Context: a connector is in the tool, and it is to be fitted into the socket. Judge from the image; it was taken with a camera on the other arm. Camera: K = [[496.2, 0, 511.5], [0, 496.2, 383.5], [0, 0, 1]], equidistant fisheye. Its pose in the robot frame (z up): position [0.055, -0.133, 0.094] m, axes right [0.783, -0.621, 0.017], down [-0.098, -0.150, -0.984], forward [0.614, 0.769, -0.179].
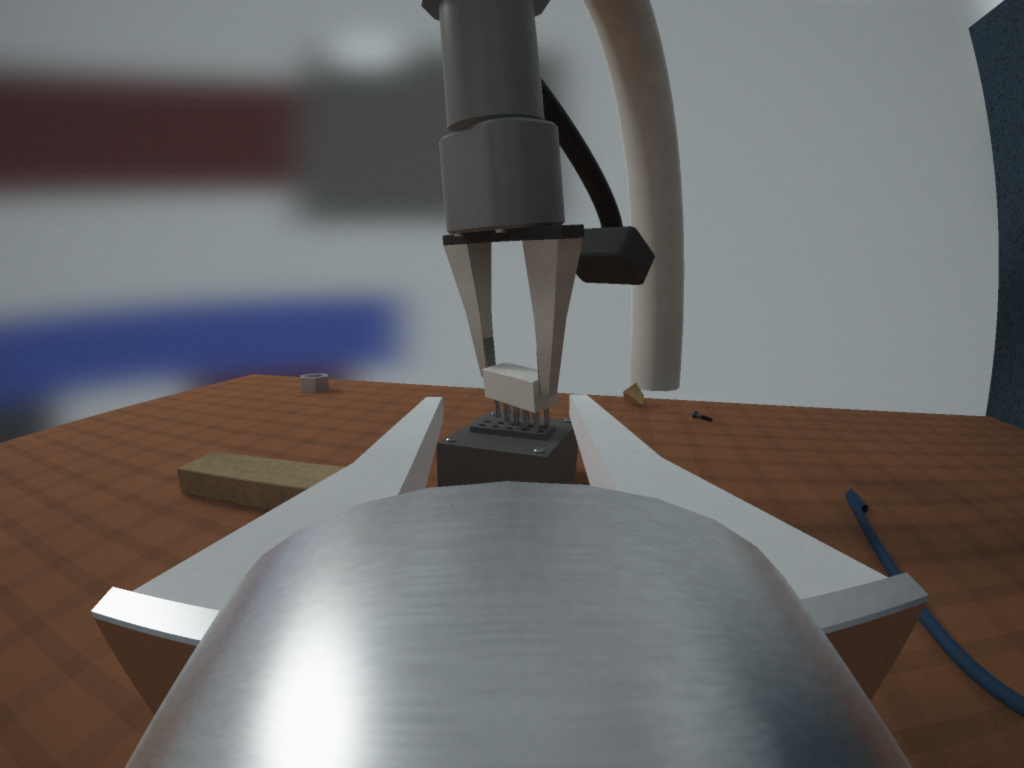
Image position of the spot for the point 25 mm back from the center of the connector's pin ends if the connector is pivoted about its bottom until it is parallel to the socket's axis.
(523, 376)

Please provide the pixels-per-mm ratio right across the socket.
1.8

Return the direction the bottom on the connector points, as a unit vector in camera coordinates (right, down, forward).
[0.08, 0.95, 0.30]

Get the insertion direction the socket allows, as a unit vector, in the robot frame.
[0.00, 0.00, -1.00]

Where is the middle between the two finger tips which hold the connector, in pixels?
(516, 385)

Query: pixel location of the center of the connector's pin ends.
(522, 421)

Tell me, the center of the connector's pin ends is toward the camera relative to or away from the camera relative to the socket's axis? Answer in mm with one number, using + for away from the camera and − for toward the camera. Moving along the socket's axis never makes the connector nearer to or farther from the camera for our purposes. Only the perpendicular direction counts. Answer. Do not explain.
+4

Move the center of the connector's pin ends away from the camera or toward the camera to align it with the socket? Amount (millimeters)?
Toward, 4 mm

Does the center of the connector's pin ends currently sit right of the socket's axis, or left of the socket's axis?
Right

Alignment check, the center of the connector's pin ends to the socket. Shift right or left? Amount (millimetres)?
Left, 5 mm

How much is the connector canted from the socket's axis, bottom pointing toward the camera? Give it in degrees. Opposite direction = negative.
-8

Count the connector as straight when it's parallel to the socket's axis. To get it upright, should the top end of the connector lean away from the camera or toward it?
away

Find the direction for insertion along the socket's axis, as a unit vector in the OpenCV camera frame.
[-0.02, 0.98, 0.18]

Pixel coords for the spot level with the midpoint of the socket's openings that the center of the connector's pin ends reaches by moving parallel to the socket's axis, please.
(522, 424)

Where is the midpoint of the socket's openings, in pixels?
(513, 426)

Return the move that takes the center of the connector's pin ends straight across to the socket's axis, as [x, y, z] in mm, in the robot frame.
[-6.6, -0.3, 0.0]

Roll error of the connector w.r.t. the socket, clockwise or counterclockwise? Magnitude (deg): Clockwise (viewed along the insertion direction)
Clockwise, 30°

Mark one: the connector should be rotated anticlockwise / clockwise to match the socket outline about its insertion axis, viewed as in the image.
anticlockwise

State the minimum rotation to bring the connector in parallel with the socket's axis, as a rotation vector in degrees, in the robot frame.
[-2, 9, 0]

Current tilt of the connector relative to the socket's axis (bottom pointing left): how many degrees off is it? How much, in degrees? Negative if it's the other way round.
-5

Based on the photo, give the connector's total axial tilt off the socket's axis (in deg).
9°
